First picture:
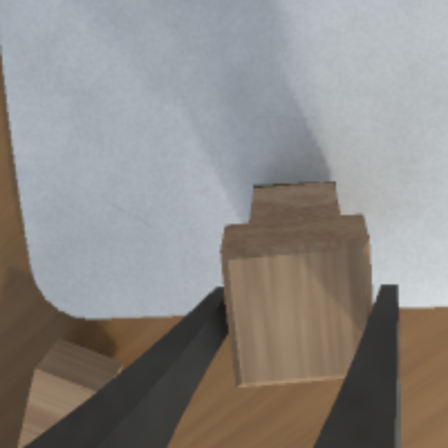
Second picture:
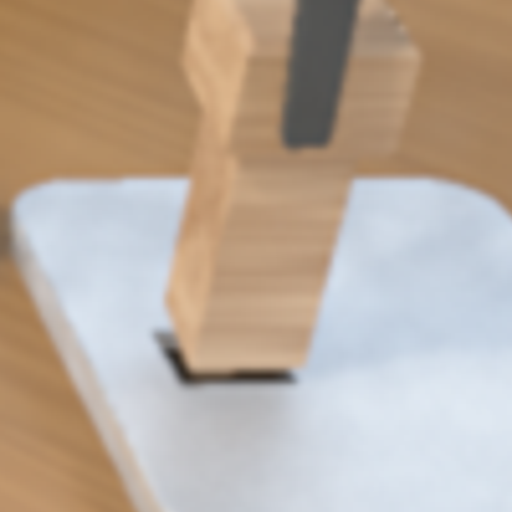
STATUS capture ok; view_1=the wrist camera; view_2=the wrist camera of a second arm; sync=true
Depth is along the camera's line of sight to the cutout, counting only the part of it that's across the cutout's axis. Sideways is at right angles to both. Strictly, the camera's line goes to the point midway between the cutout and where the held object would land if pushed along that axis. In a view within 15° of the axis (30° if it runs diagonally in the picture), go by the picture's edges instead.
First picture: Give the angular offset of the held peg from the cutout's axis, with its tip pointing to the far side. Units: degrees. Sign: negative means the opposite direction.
+4.2
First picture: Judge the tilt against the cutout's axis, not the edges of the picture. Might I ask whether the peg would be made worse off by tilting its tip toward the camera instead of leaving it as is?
No
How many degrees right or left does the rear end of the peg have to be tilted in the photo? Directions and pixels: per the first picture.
6.8° left.
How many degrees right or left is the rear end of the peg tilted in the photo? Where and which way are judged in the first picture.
6.8° right.
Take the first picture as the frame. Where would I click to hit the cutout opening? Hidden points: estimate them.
(297,223)
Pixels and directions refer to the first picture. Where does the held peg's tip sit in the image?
(296,224)
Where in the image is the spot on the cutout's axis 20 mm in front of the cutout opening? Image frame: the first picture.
(280,261)
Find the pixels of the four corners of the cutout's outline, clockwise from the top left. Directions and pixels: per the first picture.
(253,185), (335,181), (340,260), (260,263)
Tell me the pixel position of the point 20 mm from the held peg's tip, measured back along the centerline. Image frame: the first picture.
(298,261)
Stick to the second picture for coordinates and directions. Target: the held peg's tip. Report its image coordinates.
(232,335)
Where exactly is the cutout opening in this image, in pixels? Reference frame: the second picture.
(222,356)
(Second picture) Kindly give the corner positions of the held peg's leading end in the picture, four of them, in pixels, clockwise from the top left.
(162,302), (272,302), (304,369), (191,370)
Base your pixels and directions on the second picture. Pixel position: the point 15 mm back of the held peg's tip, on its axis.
(258,227)
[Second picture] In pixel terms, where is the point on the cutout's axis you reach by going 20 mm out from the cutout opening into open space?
(248,200)
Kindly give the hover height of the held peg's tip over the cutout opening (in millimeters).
3
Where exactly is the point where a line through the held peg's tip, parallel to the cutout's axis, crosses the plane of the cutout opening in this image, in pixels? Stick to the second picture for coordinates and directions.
(229,357)
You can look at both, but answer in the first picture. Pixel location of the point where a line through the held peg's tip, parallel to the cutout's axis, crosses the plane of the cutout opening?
(298,219)
